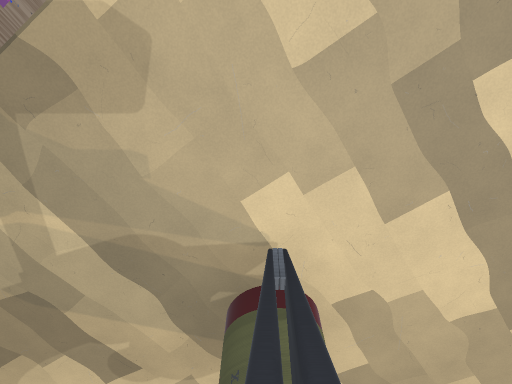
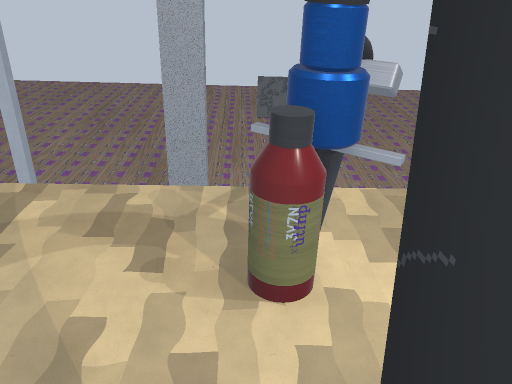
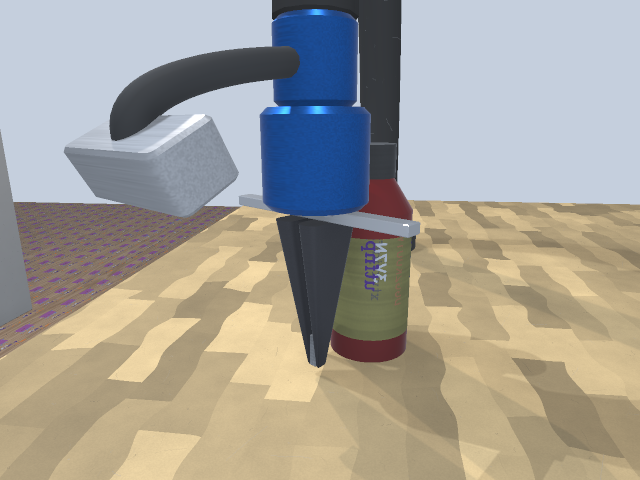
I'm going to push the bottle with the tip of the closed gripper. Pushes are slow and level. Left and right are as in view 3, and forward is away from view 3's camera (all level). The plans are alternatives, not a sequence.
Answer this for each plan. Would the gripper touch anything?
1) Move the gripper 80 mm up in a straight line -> No.
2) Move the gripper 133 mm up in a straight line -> No.
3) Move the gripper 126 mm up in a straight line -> No.
